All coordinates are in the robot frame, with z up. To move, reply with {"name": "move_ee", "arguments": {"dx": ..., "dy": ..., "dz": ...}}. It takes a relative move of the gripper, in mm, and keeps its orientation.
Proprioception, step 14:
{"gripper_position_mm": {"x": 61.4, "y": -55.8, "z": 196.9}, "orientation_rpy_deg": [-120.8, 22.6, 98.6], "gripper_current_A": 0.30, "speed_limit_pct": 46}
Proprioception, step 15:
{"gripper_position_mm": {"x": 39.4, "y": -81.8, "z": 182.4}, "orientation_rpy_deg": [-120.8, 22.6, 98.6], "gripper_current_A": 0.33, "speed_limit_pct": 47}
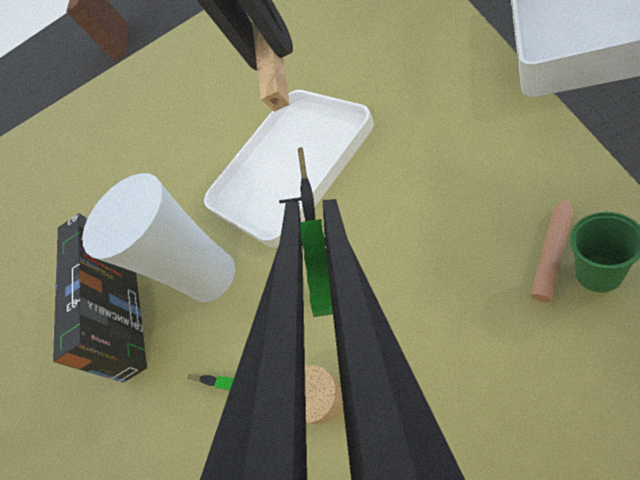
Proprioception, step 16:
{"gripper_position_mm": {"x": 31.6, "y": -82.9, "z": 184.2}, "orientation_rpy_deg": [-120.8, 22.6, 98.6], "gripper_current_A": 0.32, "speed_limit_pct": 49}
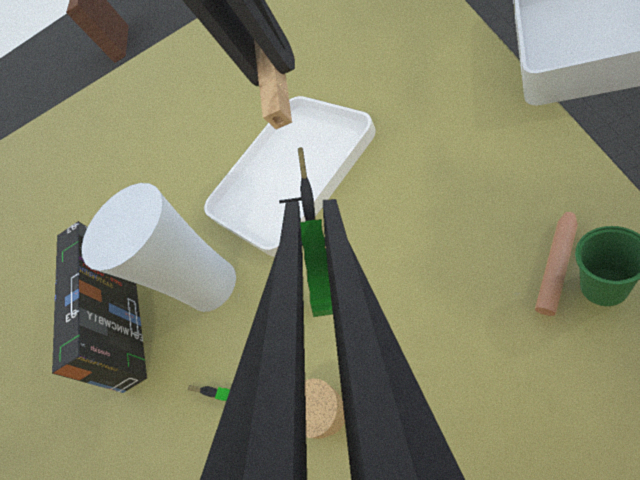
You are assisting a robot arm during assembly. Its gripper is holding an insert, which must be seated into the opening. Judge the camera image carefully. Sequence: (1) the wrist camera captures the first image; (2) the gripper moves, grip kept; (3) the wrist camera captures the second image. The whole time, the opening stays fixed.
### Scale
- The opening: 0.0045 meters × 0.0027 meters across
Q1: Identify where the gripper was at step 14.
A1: {"x": 61.4, "y": -55.8, "z": 196.9}
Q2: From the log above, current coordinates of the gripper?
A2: {"x": 31.6, "y": -82.9, "z": 184.2}
